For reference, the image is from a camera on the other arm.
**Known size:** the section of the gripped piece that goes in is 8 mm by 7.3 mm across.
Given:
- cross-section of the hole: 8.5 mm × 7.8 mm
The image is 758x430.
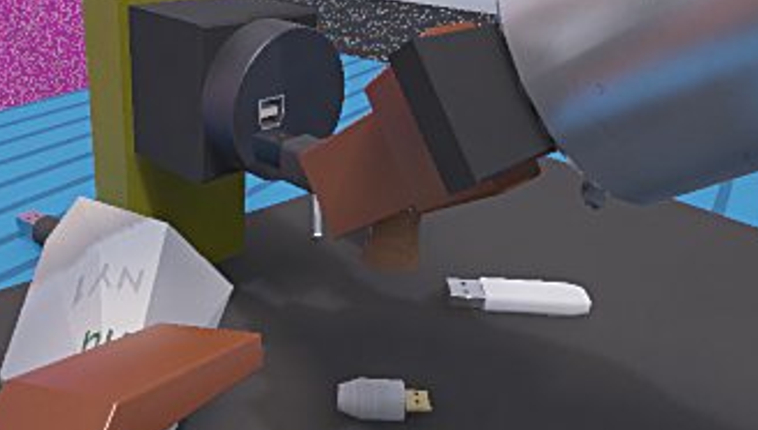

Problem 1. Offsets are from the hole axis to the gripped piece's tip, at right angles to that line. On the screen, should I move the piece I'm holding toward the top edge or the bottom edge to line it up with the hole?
top

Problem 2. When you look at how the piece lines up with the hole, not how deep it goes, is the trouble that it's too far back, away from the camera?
No

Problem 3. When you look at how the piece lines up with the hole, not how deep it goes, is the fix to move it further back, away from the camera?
Yes
